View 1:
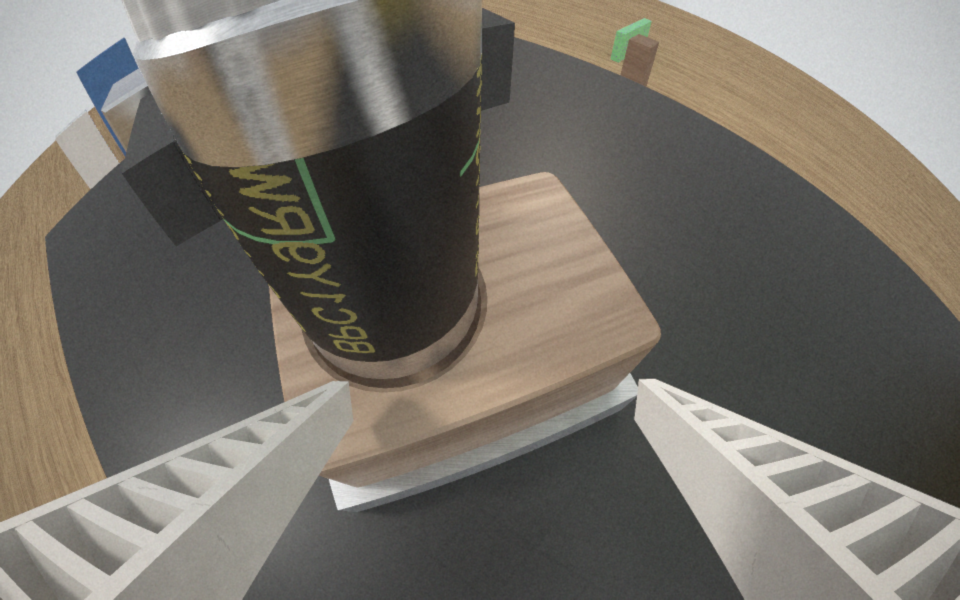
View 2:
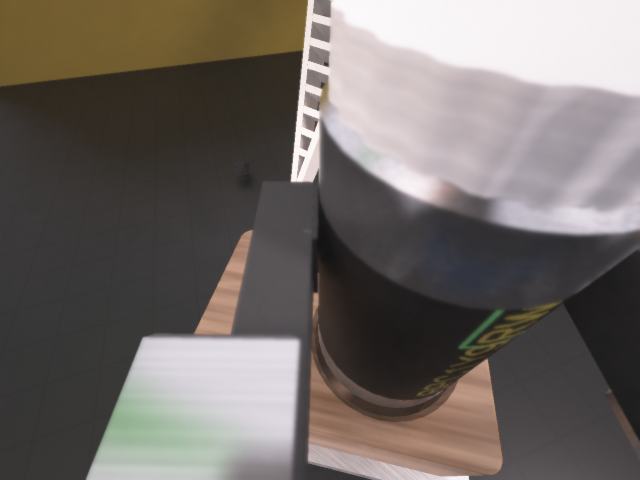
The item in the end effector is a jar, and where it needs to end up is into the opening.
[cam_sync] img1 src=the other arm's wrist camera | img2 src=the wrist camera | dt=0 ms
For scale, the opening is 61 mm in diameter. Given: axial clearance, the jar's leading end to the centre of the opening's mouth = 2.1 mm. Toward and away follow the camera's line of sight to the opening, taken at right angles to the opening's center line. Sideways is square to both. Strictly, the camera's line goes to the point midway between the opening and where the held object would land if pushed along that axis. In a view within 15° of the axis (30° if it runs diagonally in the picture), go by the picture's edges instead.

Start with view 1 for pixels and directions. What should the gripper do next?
It's lined up and straight, so slide it straight in.
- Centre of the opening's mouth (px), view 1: (390, 299)
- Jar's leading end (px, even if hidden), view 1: (389, 297)
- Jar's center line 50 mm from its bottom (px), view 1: (354, 185)
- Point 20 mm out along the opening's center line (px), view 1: (379, 264)
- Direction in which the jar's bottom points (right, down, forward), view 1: [-0.01, 0.52, 0.86]
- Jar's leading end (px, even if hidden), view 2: (385, 332)
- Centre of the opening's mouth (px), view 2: (384, 335)
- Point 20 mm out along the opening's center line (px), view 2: (393, 315)
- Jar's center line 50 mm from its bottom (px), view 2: (415, 267)
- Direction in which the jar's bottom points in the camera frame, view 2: [-0.01, 0.63, 0.77]
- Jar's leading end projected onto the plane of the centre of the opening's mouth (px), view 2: (384, 334)
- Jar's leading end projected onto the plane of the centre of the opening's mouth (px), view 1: (390, 301)
